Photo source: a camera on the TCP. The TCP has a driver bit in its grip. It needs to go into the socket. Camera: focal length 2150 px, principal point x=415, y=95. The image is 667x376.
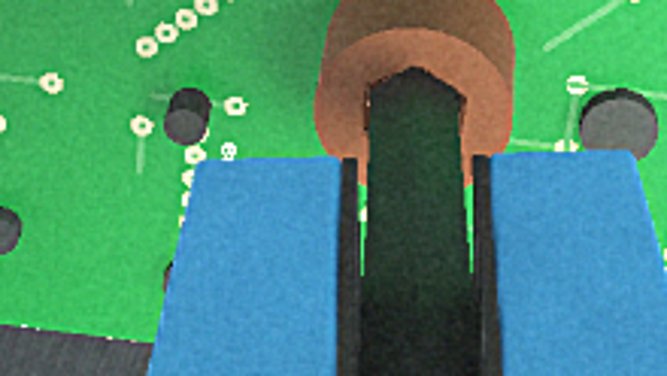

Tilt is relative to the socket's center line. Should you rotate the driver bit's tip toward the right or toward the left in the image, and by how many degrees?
Toward the right, 2°

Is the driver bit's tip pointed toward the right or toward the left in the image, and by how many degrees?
Toward the left, 2°

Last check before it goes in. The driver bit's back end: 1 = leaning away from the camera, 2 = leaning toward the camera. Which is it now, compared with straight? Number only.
2

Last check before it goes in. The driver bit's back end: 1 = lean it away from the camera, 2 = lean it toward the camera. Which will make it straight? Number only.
1

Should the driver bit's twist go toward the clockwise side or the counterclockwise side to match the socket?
clockwise

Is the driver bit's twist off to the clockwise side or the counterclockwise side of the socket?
counterclockwise

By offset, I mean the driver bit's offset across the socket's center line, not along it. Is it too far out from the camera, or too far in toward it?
Too far in toward the camera, 1 mm.
